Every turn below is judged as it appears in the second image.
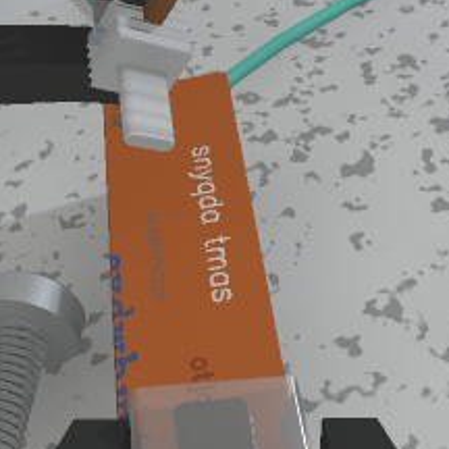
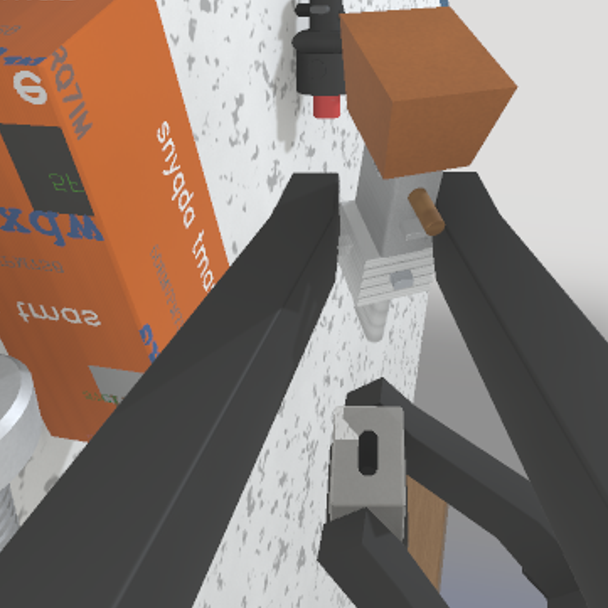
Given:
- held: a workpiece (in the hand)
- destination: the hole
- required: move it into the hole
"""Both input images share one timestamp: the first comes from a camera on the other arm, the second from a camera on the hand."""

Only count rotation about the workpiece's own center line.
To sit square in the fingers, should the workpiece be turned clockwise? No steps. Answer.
Yes
